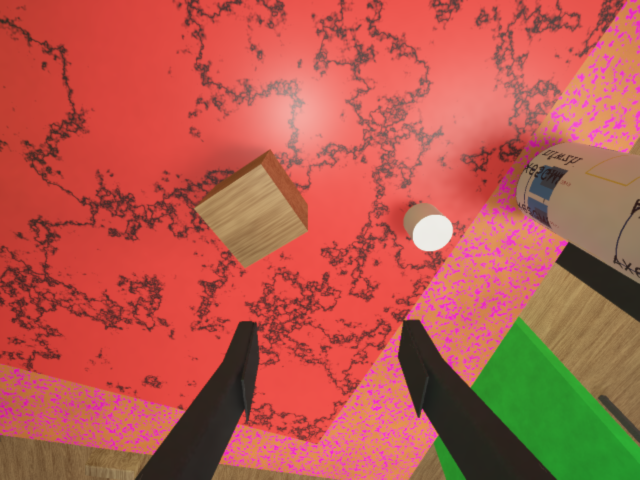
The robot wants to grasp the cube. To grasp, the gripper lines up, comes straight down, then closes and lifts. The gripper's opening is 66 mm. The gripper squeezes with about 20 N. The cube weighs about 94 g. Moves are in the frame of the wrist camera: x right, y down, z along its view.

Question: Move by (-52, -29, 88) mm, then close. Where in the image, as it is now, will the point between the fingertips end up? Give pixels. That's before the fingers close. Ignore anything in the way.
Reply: (255, 263)

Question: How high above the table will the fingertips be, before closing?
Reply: 46 mm

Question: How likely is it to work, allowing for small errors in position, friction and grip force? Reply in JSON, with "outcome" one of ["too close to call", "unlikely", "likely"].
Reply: {"outcome": "unlikely"}

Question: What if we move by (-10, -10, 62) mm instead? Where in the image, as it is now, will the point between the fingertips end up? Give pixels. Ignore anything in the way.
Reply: (312, 295)

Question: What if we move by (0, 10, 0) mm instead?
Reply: (329, 362)
